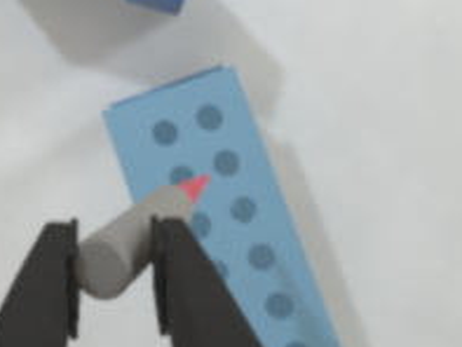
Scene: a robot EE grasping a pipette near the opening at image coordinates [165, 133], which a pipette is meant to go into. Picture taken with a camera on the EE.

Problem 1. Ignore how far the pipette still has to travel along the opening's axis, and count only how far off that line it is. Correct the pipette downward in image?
No
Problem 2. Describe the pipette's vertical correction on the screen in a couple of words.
Move it up
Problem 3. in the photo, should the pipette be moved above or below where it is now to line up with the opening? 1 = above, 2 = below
1
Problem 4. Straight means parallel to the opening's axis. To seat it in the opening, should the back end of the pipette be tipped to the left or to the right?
right
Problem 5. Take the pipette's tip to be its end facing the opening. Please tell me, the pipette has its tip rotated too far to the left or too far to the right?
Too far to the right.
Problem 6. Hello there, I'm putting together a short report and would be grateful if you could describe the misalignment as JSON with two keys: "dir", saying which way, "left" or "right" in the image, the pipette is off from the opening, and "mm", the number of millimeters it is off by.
{"dir": "right", "mm": 12}
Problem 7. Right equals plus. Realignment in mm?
-12 mm
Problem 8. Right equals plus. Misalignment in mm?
12 mm
